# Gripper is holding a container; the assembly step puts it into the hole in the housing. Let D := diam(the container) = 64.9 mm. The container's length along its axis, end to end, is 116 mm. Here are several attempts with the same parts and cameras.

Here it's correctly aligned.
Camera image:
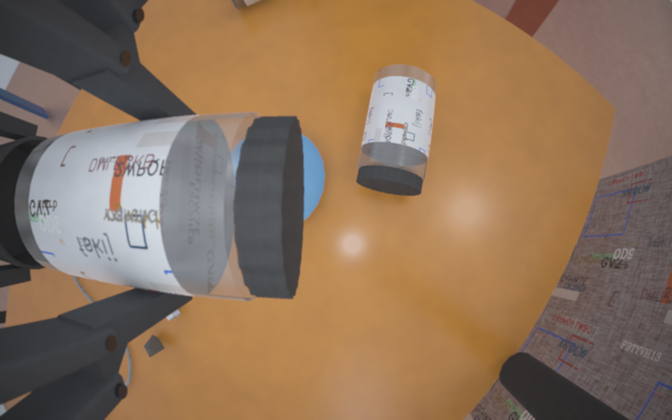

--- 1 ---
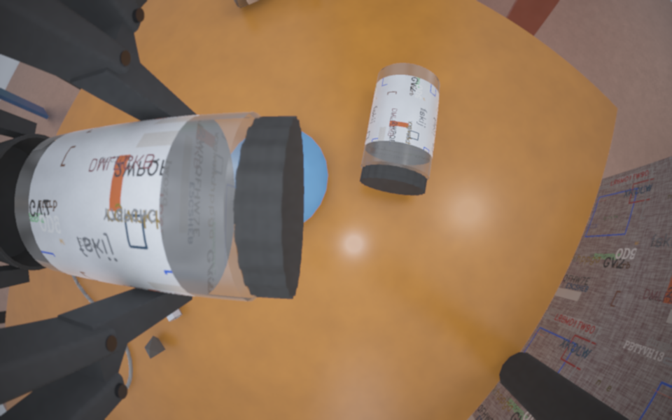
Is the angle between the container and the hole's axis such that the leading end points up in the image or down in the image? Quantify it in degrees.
0°
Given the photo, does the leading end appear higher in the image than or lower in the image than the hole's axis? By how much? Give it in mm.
0 mm
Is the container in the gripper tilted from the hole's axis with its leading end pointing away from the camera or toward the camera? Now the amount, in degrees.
0°
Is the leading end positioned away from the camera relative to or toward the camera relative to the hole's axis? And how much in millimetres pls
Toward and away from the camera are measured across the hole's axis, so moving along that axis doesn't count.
Away, 3 mm
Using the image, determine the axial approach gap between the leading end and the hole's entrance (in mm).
23 mm

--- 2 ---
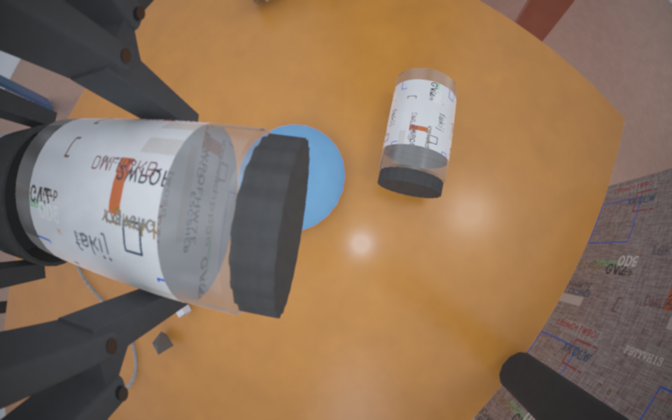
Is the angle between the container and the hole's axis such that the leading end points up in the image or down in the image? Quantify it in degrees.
Up, 6°
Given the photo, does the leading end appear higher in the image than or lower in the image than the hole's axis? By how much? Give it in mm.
Higher, 4 mm
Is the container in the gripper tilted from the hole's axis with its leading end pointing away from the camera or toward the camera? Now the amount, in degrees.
0°
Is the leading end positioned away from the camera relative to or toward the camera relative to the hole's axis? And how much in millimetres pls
Away, 1 mm
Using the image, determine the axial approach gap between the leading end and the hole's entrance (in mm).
7 mm

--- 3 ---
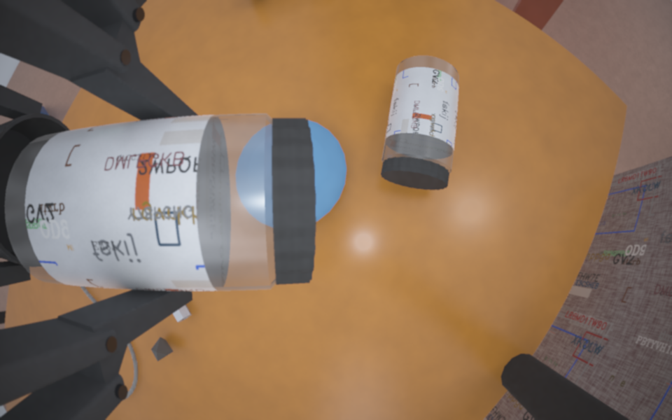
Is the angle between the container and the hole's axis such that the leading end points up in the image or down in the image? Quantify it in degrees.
Down, 2°
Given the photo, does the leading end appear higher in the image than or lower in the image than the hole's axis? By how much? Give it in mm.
Lower, 9 mm
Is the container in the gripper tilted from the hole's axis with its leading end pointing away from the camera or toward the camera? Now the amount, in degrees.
Toward, 11°
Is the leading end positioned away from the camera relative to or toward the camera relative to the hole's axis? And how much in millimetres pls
Away, 1 mm
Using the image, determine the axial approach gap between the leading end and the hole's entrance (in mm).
9 mm

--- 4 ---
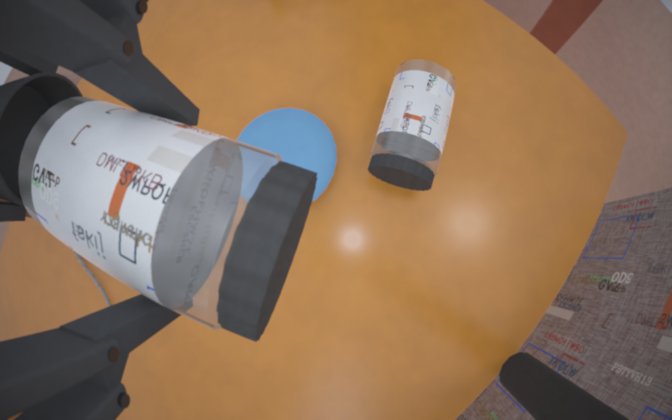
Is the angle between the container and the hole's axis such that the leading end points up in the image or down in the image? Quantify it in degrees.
Up, 12°
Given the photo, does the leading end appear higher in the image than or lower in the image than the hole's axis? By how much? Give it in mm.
Lower, 11 mm
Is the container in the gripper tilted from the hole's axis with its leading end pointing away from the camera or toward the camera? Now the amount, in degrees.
Away, 1°
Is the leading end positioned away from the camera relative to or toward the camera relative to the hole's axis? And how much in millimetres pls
Away, 2 mm
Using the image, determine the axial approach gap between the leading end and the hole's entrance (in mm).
22 mm

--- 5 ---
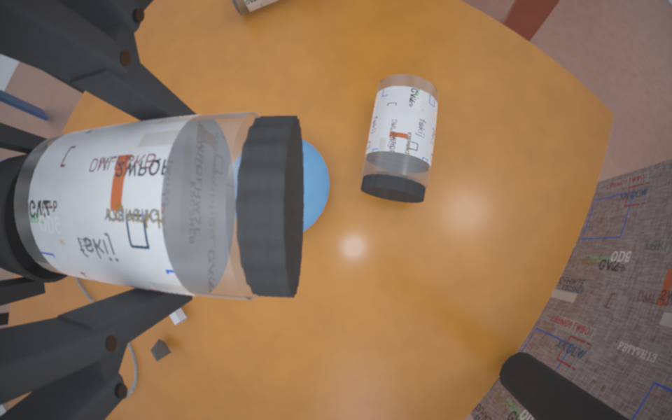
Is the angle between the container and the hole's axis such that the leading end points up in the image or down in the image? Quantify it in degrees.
0°
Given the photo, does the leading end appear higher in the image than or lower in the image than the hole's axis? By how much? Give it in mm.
Higher, 7 mm
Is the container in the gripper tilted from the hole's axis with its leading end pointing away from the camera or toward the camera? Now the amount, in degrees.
0°
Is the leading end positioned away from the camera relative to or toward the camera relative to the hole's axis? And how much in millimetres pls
Toward, 7 mm
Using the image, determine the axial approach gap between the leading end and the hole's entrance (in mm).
21 mm

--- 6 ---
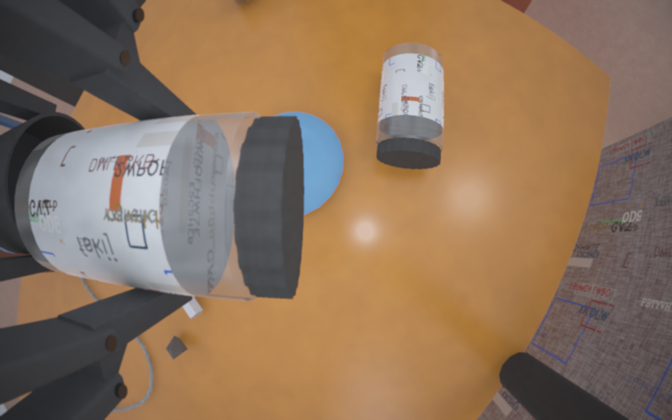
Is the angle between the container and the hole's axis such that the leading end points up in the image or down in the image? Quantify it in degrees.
Up, 4°
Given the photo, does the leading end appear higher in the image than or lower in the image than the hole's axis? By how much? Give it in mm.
Lower, 10 mm
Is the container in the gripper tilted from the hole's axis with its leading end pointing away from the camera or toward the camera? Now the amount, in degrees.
Away, 1°
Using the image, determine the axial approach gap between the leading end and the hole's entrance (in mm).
4 mm

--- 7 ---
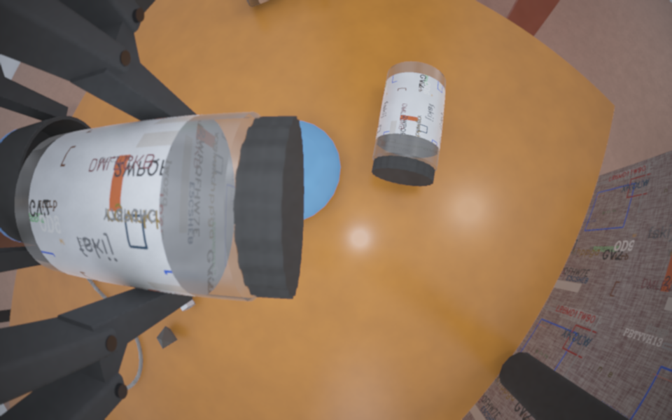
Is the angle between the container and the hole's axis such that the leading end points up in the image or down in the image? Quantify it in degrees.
0°
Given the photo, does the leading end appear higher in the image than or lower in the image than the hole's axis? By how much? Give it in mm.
Lower, 10 mm
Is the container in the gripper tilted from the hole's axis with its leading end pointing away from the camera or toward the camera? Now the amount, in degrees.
0°
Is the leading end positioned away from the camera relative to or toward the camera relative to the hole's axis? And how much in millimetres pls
Toward, 11 mm
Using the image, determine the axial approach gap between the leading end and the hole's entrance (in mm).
10 mm
